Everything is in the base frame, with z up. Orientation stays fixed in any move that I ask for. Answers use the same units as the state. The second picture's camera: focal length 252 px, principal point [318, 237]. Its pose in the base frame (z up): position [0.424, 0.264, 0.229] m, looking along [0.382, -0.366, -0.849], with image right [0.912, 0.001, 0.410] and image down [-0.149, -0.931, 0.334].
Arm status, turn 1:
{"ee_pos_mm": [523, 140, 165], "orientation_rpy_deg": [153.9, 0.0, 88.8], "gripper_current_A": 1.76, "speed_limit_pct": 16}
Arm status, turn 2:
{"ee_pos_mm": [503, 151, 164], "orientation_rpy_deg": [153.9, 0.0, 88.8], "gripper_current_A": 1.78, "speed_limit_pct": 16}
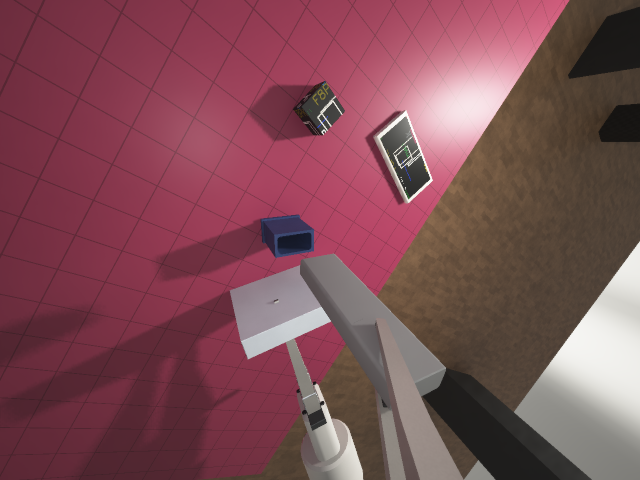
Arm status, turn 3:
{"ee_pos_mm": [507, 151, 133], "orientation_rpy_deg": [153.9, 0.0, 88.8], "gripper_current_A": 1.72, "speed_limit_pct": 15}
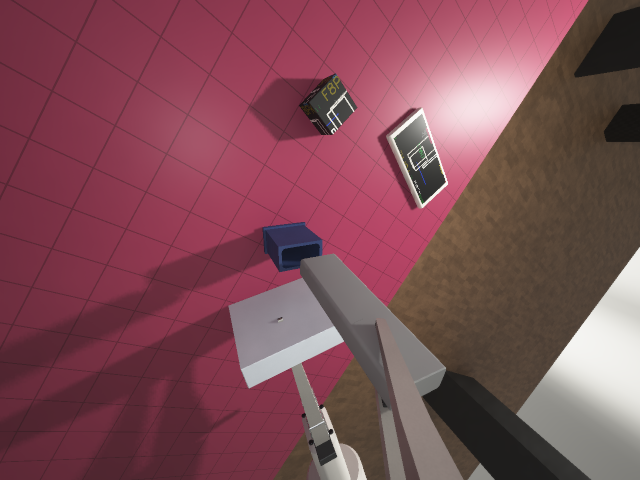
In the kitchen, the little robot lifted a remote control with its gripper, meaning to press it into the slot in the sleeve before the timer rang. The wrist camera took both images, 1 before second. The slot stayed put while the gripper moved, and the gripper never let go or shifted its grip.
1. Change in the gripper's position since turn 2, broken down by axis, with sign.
[4, 0, -31]

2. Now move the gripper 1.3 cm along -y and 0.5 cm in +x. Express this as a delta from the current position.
[5, -13, 0]
